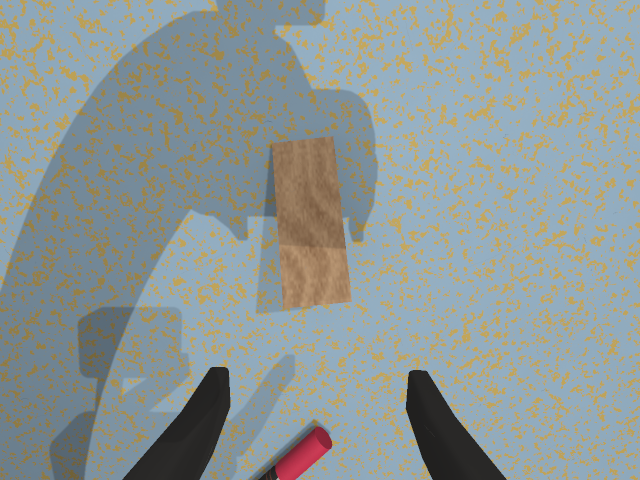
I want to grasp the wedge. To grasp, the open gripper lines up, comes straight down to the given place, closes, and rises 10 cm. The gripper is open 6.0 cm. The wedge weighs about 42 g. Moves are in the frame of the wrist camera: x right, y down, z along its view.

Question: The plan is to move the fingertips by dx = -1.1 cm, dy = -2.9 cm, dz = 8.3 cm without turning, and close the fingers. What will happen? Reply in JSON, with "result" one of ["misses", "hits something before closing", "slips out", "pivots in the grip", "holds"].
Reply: {"result": "holds"}

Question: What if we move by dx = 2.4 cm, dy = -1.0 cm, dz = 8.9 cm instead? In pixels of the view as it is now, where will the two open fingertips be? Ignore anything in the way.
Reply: (308, 309) and (412, 311)

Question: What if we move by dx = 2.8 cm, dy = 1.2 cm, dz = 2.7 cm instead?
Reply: (313, 391) and (458, 393)

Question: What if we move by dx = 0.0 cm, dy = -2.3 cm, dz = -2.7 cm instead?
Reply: (204, 343) and (431, 347)

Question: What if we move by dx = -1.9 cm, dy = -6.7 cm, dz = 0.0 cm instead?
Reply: (173, 190) and (350, 193)

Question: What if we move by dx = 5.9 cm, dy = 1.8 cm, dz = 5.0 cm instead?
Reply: (380, 383) and (506, 385)

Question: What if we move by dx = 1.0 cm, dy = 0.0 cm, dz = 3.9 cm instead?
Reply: (275, 352) and (409, 354)

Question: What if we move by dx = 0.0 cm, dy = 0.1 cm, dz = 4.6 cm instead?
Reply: (254, 351) and (383, 353)
